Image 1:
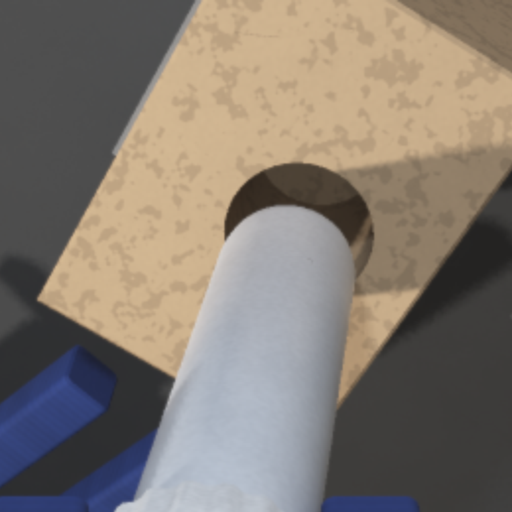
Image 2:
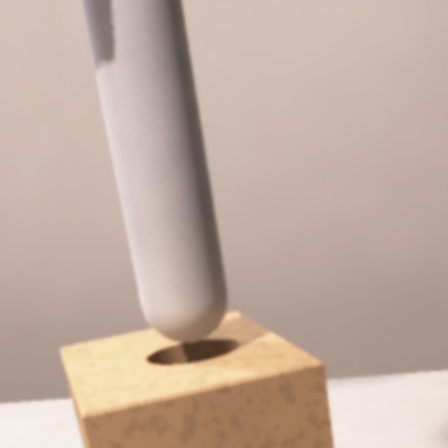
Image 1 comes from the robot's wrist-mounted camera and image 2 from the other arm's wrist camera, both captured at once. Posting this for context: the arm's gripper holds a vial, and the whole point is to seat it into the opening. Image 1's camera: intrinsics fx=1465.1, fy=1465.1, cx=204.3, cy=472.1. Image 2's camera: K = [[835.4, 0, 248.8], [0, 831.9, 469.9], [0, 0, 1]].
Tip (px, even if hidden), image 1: (292,249)
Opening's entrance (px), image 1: (298,234)
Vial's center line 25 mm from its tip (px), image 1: (272,331)
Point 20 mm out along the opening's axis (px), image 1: (283,297)
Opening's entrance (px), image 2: (193,351)
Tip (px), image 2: (192,340)
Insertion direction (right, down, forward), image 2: [0.15, 0.92, 0.37]
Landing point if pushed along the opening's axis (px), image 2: (194,352)
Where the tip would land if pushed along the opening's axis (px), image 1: (294,241)
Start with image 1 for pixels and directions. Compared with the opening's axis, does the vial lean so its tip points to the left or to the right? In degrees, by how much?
0 degrees
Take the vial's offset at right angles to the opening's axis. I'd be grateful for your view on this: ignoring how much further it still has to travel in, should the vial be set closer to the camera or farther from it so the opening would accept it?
closer
